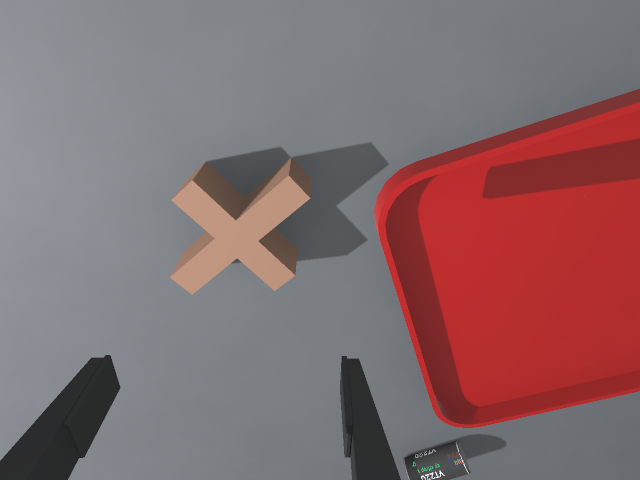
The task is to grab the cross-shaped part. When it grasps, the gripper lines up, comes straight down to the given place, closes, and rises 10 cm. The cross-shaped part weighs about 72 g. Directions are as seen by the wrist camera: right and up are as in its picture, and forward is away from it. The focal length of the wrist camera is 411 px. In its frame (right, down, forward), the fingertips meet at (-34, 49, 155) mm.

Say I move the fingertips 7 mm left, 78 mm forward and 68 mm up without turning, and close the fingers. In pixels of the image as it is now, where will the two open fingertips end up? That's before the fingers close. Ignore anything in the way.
(173, 206) and (321, 207)

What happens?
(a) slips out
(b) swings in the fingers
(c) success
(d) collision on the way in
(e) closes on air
c
